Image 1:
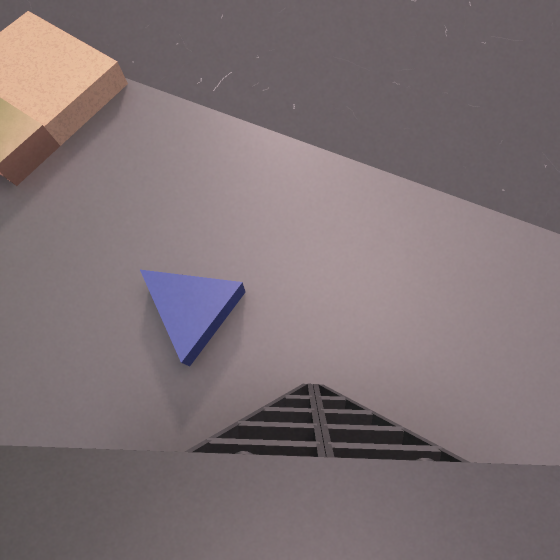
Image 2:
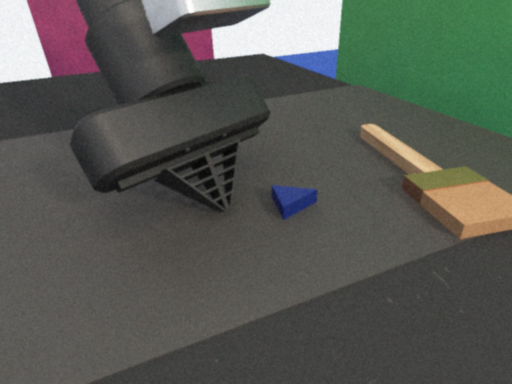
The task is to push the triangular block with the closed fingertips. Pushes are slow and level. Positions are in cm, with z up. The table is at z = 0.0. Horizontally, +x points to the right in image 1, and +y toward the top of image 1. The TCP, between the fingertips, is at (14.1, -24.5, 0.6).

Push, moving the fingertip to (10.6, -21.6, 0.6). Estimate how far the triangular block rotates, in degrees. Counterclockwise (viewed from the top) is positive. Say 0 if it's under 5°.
8

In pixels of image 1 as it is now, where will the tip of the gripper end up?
(214, 308)
